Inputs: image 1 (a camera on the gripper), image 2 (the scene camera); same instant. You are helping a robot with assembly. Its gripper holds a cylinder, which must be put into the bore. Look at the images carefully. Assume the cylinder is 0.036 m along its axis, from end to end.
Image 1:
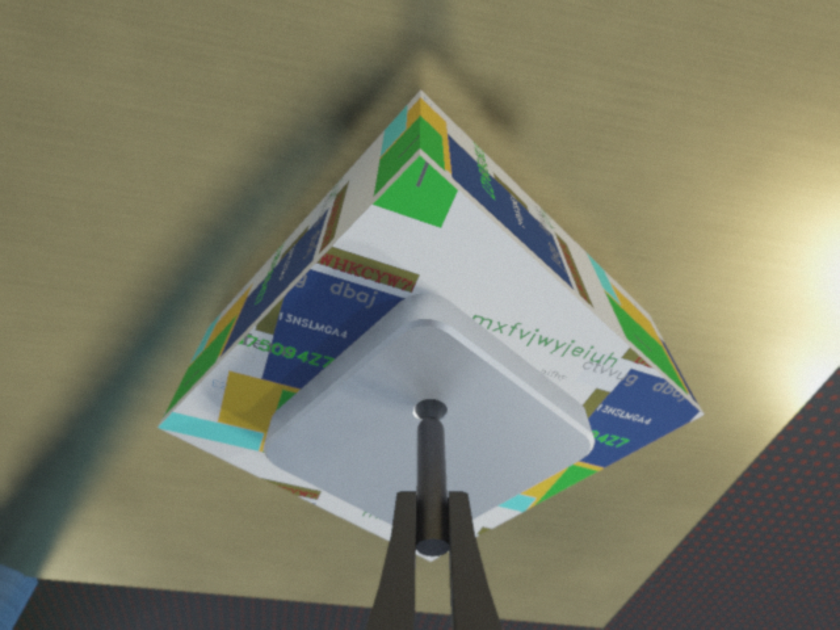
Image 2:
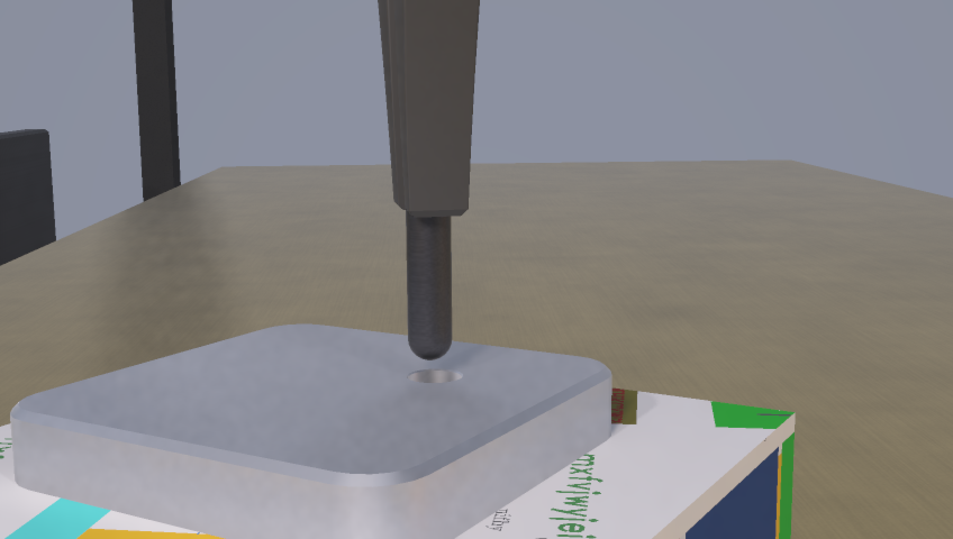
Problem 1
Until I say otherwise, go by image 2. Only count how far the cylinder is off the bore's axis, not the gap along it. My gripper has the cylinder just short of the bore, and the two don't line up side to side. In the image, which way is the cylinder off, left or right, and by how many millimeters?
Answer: Left, 0.7 mm

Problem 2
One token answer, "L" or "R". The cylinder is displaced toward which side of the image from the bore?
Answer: L
